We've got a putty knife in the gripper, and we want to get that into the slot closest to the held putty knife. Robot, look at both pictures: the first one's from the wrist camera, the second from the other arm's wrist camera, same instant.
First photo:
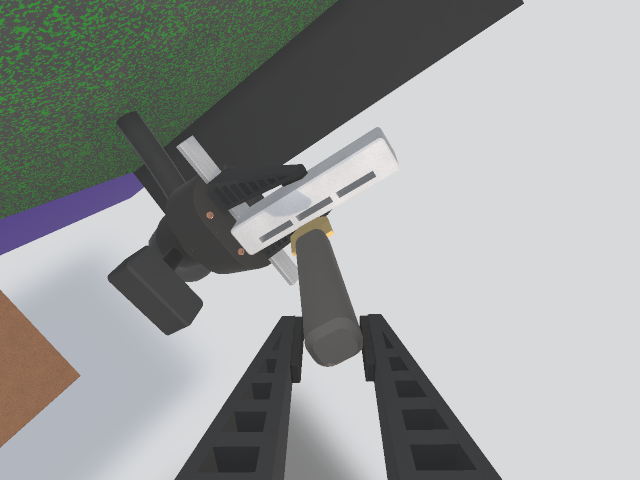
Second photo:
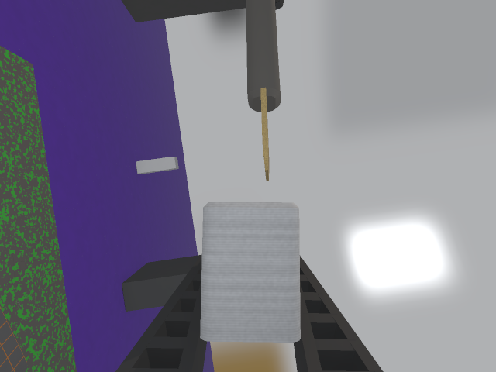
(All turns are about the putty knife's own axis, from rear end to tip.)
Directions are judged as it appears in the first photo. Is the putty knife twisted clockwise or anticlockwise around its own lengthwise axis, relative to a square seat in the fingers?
Anticlockwise
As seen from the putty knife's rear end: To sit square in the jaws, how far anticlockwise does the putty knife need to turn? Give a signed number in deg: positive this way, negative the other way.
-27
